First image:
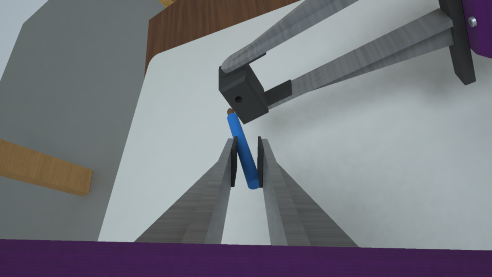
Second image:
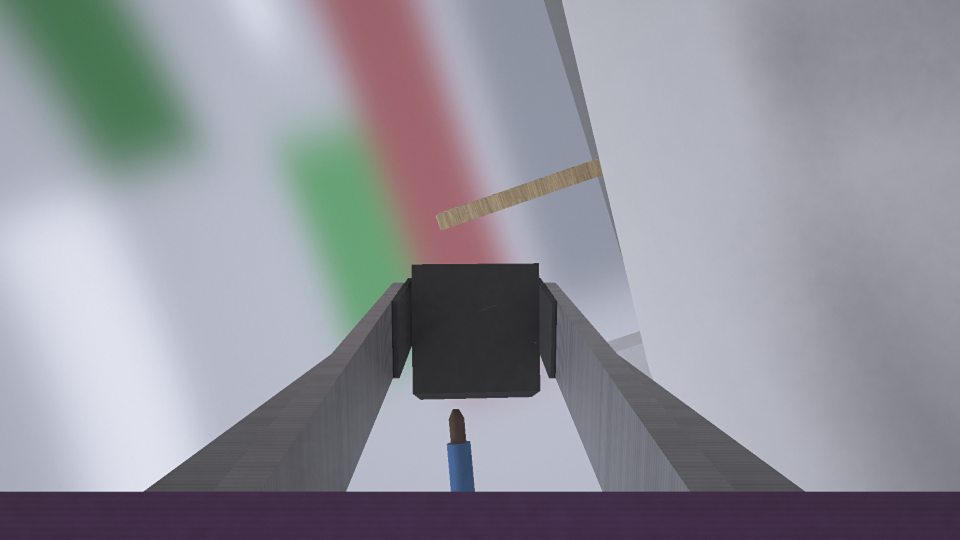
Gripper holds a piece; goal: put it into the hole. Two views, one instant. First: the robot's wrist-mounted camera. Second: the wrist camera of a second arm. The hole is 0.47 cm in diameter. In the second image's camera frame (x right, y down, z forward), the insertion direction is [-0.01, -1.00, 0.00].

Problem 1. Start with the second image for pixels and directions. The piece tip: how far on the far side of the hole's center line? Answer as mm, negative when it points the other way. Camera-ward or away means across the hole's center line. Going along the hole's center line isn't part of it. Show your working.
The second image: tip at (455,409), hole at (458,390)
The first image: tip at (229,109), hole at (238,99)
Let g be the gap along the axis, d the offset away from the second image's camera, and s the offset to the right in the second image
s ≈ -0.7 mm
In the second image it looks 4.7 mm out along the axis: 0.98 g - 0.2 d = 4.7
In the first image it looks -5.7 mm across the axis (right is positive): -0.89 d + 0.46 s = -5.7
Solving: g = 6.0 mm, d = 6.0 mm
=> 6.0

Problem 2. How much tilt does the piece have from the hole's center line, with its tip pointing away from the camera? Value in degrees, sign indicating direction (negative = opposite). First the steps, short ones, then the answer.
Tip at (455,409)
20 mm back along its center line: (462,488)
If it were straight, that would be at (456,485)
The difference has a component of 3.8 px toward the camera
At about 1.41 px/mm, that's 3.8 / 1.41 = 2.7 mm
Its tail end leans asin(2.7 / 20) = 8° that way, so its tip points away from the camera
=> 8

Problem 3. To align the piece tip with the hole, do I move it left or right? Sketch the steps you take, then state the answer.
Tip at (455,409), hole at (458,390)
Gap along the axis ≈ 6.0 mm
Pushed straight in, it lands at (455,386)
Its miss has a component of 2.6 px left
Scale that way ≈ 3.89 px/mm
Offset = 2.6 / 3.89 = 0.7 mm
=> Right

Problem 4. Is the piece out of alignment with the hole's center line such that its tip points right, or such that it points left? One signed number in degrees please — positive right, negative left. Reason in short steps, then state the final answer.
Tip at (455,409)
20 mm back along its center line: (462,488)
If it were straight, that would be at (456,485)
The difference has a component of 6.2 px right
At about 3.85 px/mm, that's 6.2 / 3.85 = 1.6 mm
Its tail end leans asin(1.6 / 20) = 5° that way, so its tip points left
=> -5

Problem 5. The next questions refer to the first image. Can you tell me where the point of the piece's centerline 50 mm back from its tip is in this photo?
(249,168)

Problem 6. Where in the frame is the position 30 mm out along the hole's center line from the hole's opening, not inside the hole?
(241,130)

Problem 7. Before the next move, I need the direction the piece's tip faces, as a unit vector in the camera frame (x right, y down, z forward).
[-0.22, -0.61, 0.76]

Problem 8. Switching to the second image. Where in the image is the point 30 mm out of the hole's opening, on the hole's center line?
(459,510)

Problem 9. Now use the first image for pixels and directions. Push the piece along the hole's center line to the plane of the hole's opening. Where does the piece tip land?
(229,103)

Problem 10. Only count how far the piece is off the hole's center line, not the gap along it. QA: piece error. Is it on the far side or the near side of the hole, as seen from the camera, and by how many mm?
Far side, 2.4 mm

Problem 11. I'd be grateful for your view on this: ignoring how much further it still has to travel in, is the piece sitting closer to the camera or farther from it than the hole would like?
farther

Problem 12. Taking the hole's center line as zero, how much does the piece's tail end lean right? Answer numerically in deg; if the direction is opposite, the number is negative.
9

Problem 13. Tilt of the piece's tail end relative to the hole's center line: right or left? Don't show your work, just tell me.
Right
